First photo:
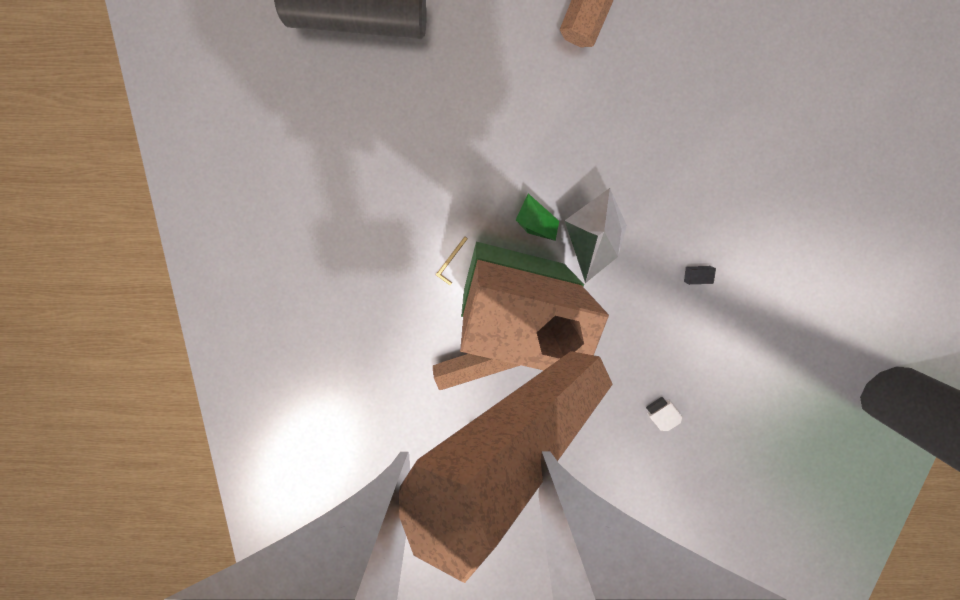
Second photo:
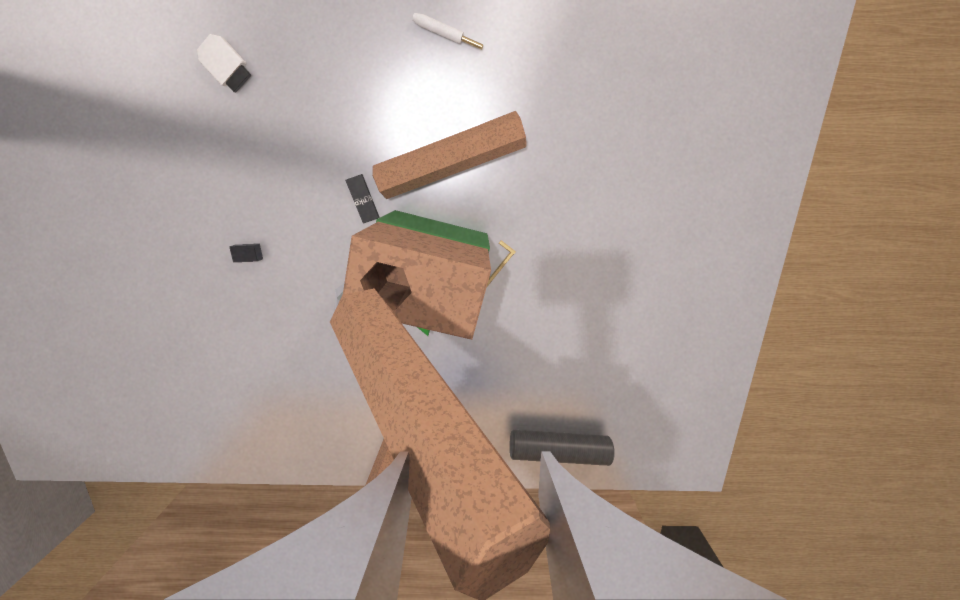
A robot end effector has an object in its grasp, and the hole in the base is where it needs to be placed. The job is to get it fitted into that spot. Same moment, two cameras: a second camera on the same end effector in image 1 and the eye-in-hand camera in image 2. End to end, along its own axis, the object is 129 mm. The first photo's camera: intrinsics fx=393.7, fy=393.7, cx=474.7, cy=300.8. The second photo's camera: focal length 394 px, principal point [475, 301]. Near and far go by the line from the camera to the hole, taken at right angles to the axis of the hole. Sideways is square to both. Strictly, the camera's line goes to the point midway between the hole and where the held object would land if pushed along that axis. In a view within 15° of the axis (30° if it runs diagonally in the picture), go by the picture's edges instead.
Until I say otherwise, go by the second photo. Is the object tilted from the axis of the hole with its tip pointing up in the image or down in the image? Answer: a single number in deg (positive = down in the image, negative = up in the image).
-11

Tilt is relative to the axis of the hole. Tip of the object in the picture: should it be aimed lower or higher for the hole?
lower

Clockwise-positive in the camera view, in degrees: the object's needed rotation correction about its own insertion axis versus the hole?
14°

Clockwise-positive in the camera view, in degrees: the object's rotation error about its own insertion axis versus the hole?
-14°

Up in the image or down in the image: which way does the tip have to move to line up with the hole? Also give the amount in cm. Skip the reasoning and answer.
Down, 0.04 cm

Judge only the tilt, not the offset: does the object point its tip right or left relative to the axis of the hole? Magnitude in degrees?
Left, 30°

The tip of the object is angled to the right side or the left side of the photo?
It is angled to the left side.
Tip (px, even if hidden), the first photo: [583, 377]
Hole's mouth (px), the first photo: [560, 338]
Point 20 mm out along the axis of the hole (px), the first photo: [567, 352]
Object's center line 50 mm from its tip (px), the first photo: [550, 410]
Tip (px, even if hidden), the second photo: [360, 314]
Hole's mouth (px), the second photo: [386, 286]
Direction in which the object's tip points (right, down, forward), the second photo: [-0.50, -0.44, 0.75]
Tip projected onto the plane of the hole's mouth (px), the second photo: [382, 285]
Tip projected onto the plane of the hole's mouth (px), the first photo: [563, 338]
